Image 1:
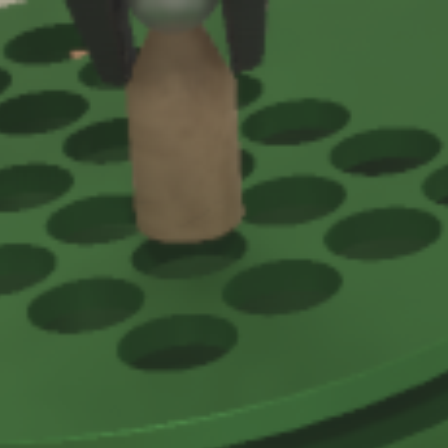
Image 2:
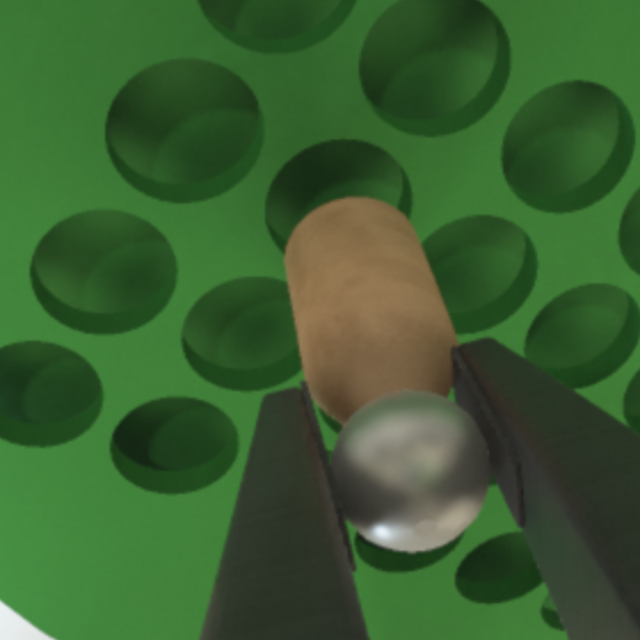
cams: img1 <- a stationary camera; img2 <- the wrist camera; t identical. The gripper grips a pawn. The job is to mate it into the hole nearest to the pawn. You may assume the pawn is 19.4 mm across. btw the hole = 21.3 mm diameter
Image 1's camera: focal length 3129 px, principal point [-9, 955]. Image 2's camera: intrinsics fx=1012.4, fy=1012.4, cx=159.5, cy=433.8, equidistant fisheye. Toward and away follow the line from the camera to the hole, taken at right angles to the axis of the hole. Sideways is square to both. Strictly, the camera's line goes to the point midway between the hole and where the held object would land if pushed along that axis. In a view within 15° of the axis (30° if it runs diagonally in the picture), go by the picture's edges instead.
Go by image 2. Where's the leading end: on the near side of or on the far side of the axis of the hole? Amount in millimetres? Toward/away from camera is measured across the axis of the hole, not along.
far side, 6 mm
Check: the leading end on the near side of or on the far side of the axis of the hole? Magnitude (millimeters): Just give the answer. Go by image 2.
far side, 6 mm
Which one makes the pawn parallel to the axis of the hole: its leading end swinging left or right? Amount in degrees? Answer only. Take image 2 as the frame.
left, 3 deg
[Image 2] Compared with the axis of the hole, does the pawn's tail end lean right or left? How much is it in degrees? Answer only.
left, 3 deg
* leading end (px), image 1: [189, 220]
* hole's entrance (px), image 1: [189, 251]
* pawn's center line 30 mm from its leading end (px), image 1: [178, 61]
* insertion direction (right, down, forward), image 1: [0.15, 0.79, 0.60]
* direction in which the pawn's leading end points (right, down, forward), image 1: [0.11, 0.79, 0.61]
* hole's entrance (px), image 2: [339, 207]
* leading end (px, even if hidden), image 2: [352, 255]
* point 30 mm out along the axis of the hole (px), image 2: [387, 327]
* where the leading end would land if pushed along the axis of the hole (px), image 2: [348, 245]
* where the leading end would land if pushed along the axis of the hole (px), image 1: [191, 236]
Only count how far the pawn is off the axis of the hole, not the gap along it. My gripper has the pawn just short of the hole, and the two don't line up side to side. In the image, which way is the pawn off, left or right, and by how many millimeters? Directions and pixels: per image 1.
Right, 1 mm
